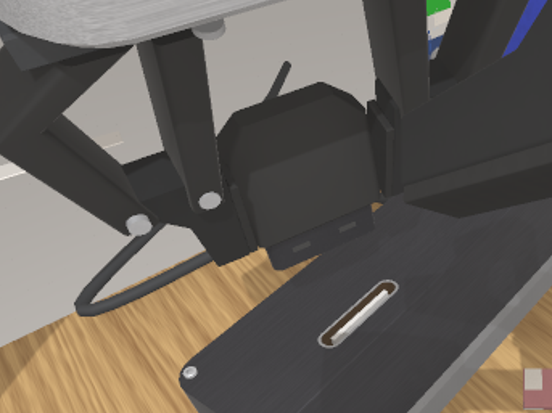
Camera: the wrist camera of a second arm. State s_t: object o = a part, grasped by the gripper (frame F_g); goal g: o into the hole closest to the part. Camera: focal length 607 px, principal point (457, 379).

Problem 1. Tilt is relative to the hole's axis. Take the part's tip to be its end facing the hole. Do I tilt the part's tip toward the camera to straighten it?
Yes.
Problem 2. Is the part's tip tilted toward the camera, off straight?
No.
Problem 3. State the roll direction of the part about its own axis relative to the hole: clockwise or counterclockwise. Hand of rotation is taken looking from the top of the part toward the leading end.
Clockwise
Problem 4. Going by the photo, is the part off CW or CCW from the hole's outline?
It's off 22° CW.
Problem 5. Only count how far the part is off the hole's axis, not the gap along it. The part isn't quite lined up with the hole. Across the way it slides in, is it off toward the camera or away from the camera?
away
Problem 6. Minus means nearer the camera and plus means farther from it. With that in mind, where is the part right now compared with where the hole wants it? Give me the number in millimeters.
+3.2 mm
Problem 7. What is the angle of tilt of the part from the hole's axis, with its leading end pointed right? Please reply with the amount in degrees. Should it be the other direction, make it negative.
0
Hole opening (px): (359, 312)
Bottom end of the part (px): (324, 245)
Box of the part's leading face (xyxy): [269, 218, 378, 273]
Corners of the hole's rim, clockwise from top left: (317, 340), (384, 279), (398, 286), (331, 348)
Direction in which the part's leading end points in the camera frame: [0.04, 0.56, 0.83]
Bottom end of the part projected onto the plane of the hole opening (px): (343, 309)
